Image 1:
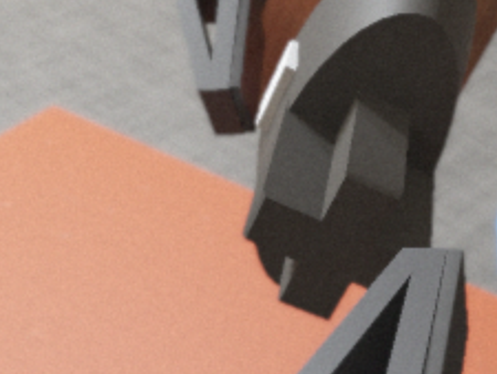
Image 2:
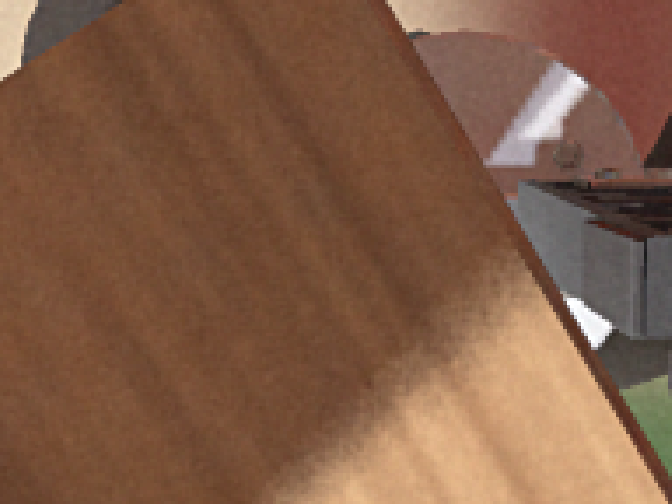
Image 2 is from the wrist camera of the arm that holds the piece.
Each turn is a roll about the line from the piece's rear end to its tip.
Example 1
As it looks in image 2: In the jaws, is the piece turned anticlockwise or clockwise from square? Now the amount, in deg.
anticlockwise, 31.1 degrees
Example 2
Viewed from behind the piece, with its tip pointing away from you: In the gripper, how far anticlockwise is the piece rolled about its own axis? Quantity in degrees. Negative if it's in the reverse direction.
31.1
